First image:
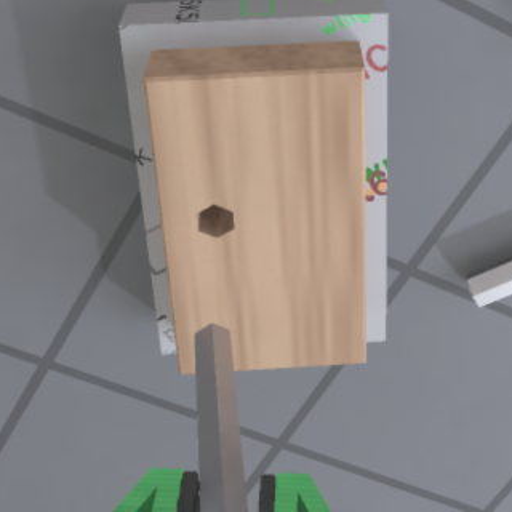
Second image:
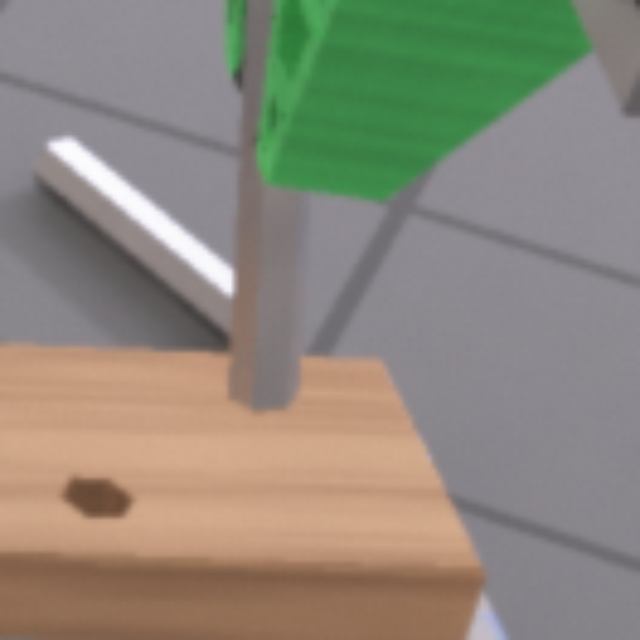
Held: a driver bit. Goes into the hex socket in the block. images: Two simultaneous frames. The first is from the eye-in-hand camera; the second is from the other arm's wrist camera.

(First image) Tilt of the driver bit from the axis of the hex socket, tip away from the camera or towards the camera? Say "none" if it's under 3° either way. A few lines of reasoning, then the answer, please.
If it were straight, the driver bit would be seen about 48° from end-on
It's seen about 40° from end-on
Its rear end leans 48 - 40 = 8° towards the camera, so its tip points away from the camera
Answer: away
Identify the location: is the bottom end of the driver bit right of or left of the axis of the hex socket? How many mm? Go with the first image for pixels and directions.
right, 1.2 mm
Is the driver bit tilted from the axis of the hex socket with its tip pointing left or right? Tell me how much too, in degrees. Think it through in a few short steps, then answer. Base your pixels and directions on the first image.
Tip at (212,338)
20 mm back along its center line: (220,458)
If it were straight, that would be at (199,479)
The difference has a component of 18.5 px right
At about 8.42 px/mm, that's 18.5 / 8.42 = 2.2 mm
Its rear end leans asin(2.2 / 20) = 6° that way, so its tip points left
Answer: left, 6°
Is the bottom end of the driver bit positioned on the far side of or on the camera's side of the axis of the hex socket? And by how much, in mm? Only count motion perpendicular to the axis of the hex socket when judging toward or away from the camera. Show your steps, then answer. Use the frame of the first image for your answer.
The first image: tip at (212,338), hex socket at (215,221)
The second image: tip at (263,398), hex socket at (97,497)
Let g be the gap along the axis, d the offset away from the first image's camera, and s the offset to the right in the first image
s ≈ 1.2 mm
In the first image it looks 15.7 mm out along the axis: 0.66 g + 0.75 d - 0.01 s = 15.7
In the second image it looks 11.1 mm across the axis (right is positive): 0.98 d - 0.2 s = 11.1
Solving: g = 10.7 mm, d = 11.6 mm
Answer: far side, 11.6 mm
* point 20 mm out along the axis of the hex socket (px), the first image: (204,331)
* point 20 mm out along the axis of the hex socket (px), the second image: (146,291)
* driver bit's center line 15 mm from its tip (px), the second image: (272,228)
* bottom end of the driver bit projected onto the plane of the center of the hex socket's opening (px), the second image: (234,506)
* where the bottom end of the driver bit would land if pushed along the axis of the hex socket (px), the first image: (217,281)
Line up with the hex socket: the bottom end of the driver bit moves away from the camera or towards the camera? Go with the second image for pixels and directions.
towards
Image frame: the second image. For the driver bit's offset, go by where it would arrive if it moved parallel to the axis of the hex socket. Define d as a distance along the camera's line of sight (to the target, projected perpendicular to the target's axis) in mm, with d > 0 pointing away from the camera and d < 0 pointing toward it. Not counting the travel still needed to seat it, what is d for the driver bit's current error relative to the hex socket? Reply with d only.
3.7
